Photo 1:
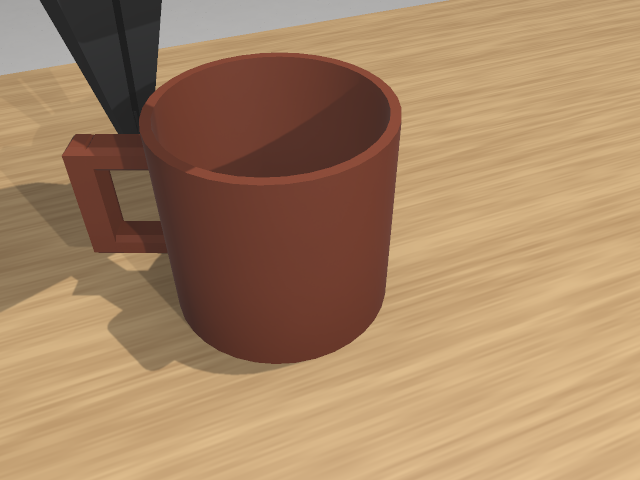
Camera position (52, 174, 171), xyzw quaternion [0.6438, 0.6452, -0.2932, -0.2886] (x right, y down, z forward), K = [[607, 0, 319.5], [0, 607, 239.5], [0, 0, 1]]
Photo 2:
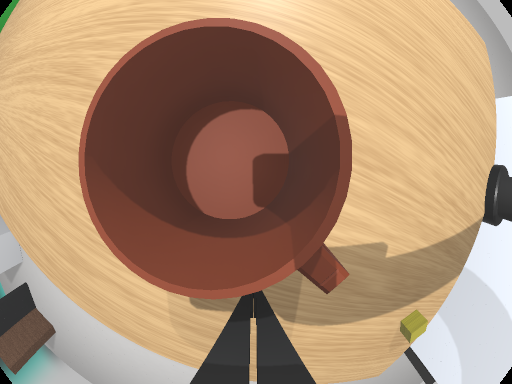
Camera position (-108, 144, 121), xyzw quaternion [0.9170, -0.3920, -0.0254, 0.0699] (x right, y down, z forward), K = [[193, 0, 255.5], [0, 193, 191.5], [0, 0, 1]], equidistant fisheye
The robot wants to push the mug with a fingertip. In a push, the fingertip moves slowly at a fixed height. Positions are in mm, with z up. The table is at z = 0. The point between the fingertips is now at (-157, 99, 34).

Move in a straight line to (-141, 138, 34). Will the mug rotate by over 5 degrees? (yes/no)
yes

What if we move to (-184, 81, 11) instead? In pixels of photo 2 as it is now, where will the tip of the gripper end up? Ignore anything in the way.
(245, 303)

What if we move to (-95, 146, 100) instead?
(319, 70)

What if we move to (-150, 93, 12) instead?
(267, 267)

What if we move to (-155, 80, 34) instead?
(278, 304)
